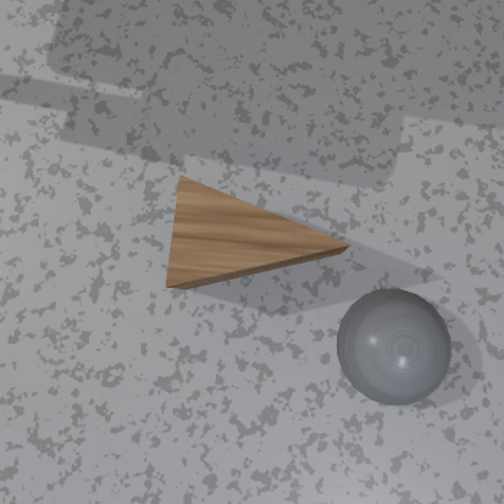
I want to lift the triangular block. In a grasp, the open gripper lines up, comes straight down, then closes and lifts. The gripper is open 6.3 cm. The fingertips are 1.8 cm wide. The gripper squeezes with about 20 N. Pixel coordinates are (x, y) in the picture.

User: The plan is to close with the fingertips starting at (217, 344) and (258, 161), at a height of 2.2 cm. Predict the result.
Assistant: It's held firmly, and lifts cleanly.
